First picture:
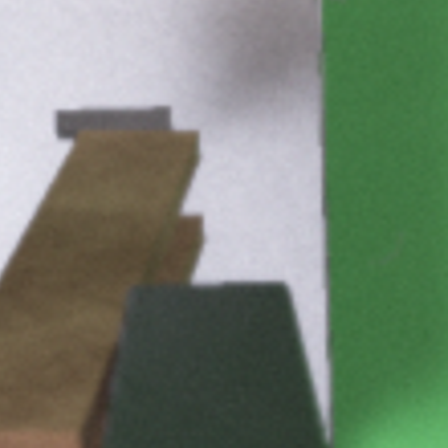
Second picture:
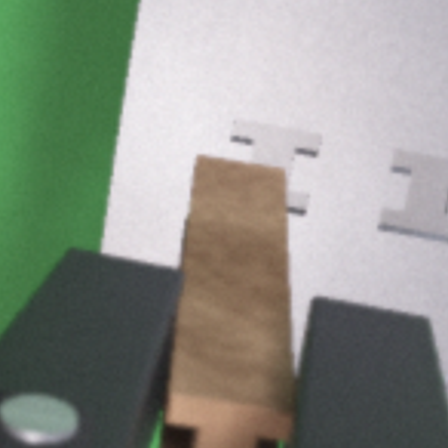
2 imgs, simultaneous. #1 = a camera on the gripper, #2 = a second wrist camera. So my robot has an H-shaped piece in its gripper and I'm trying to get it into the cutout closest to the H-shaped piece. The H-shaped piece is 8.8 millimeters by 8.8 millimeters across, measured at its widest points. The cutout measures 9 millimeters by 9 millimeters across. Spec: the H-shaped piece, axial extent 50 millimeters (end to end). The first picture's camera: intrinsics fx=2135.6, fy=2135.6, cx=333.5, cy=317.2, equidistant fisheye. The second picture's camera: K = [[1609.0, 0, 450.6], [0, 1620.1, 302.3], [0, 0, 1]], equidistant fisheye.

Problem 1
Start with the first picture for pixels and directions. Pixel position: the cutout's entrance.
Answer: (115, 163)

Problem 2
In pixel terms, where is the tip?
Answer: (143, 186)

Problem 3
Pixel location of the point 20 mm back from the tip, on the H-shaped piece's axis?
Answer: (97, 290)

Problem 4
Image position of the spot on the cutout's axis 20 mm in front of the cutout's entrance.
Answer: (85, 258)

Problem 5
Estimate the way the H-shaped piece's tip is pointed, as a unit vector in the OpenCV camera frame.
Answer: [0.07, -0.39, 0.92]

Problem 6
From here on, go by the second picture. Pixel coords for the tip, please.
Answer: (233, 202)

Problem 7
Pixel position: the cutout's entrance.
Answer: (270, 167)

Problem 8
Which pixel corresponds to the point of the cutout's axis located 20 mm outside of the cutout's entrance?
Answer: (259, 239)

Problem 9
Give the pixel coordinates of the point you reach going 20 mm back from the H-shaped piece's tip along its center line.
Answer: (229, 285)

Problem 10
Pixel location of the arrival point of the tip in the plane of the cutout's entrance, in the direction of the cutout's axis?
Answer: (239, 173)

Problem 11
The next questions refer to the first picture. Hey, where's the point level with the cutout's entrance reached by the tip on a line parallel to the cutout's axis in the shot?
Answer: (153, 148)

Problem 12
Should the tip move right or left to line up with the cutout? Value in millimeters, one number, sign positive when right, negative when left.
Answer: -2.5

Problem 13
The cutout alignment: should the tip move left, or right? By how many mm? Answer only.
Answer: left, 2.5 mm

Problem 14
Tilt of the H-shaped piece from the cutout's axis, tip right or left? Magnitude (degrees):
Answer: right, 3 degrees

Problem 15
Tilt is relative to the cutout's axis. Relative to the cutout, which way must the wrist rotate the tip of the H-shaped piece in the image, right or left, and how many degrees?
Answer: Left, 3 degrees

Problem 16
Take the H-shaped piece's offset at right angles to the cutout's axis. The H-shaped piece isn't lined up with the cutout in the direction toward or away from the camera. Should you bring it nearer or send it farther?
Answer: Farther

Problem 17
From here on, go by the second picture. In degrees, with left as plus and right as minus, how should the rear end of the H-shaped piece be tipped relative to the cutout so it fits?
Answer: +3°

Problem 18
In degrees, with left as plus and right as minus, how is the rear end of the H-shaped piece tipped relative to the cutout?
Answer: -3°
